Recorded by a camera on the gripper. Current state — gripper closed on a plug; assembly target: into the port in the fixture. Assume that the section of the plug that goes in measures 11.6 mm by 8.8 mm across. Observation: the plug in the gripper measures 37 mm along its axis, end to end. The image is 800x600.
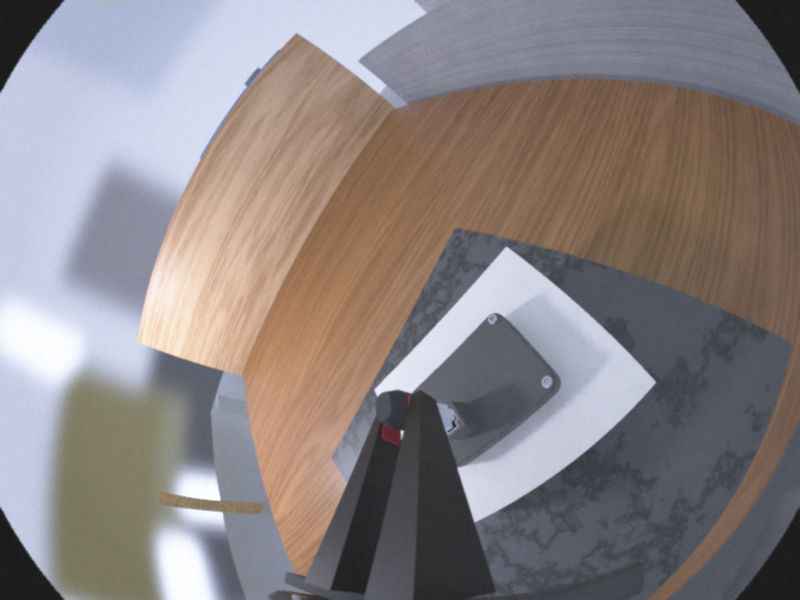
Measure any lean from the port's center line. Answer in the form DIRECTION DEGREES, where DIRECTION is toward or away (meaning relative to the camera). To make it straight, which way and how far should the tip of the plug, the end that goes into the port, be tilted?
away 5
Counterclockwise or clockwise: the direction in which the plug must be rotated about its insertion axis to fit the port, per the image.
counterclockwise
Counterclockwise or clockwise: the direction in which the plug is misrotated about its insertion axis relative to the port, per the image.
clockwise
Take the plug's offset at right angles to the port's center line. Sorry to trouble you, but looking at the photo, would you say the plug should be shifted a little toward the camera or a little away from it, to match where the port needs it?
away
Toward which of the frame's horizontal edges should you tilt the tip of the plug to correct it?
Toward the top edge
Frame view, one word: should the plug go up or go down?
down
